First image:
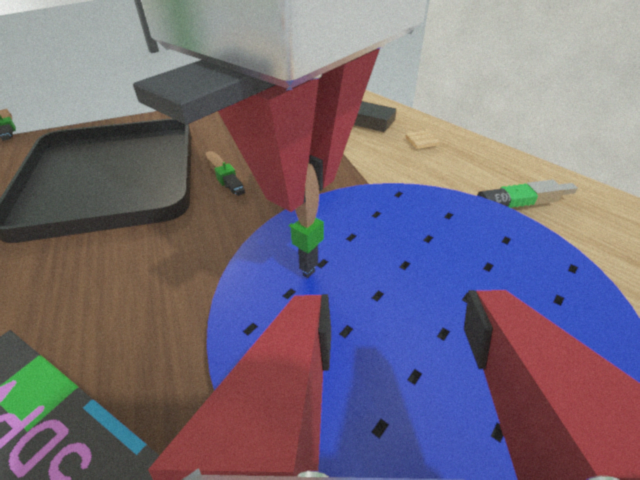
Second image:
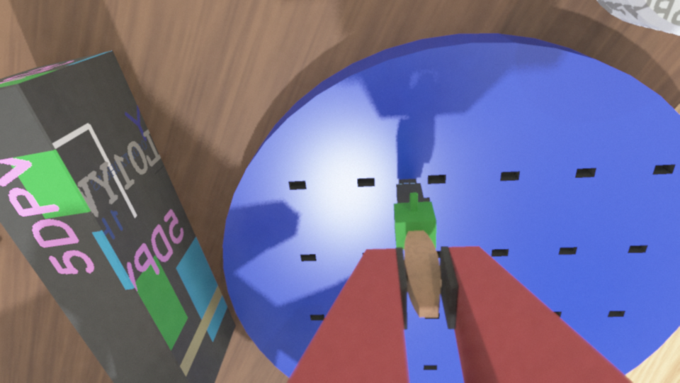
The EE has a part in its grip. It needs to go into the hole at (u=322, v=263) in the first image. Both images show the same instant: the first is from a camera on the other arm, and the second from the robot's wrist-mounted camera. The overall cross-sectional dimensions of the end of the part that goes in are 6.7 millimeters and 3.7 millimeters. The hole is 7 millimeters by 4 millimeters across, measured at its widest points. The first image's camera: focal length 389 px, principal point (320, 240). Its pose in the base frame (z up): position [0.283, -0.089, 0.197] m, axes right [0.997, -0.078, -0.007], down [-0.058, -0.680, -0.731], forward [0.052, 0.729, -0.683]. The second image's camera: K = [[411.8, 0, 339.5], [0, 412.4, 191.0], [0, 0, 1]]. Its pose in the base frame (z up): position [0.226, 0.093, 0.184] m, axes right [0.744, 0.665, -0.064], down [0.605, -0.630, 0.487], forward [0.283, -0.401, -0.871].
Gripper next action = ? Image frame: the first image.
Move the part 7.3 mm right and 8.7 mm away from the camera. Then guide it straight in.
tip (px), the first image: (309, 273)
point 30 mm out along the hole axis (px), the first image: (322, 222)
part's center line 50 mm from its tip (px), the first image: (306, 197)
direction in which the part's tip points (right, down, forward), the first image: [0.01, 0.73, 0.68]
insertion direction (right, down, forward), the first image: [0.01, 0.73, 0.68]
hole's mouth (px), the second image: (436, 179)
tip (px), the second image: (407, 183)
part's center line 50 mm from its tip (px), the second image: (421, 268)
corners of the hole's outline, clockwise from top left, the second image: (427, 175), (446, 174), (445, 183), (427, 184)
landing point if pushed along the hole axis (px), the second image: (406, 180)
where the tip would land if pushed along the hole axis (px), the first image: (309, 275)
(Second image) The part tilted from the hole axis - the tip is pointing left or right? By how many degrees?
0°
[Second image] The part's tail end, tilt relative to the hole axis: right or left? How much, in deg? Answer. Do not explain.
0°
